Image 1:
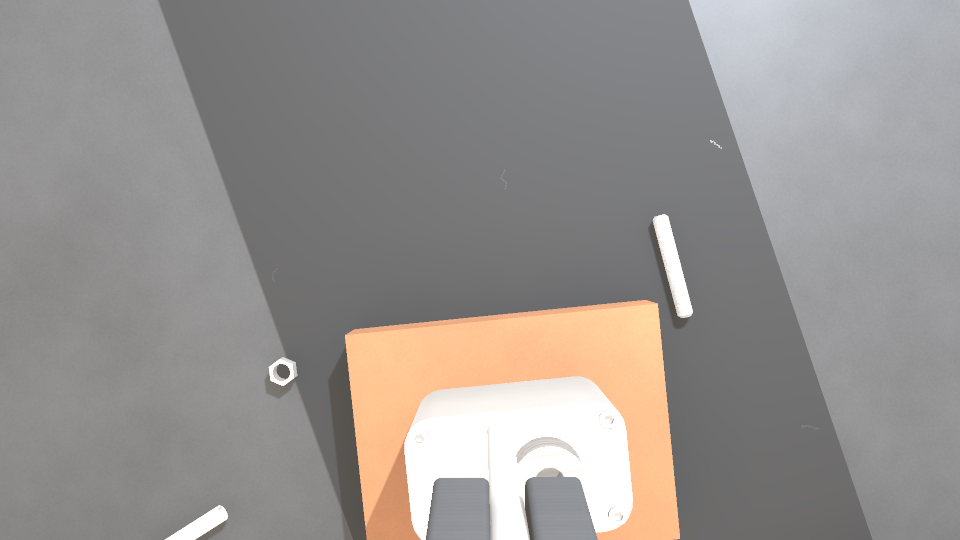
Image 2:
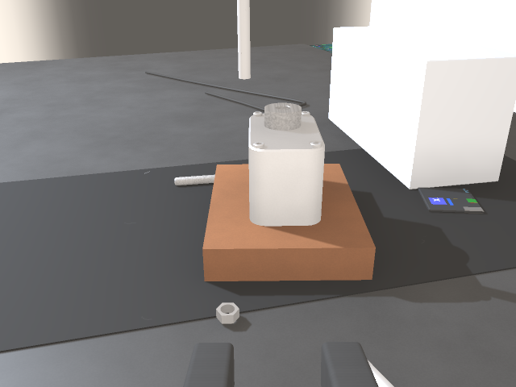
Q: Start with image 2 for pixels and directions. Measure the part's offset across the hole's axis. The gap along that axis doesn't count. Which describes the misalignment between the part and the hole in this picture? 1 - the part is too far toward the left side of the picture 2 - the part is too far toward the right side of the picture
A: 1

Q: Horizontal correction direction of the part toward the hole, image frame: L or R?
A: R

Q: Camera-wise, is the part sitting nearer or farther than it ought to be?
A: nearer

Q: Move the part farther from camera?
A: Yes
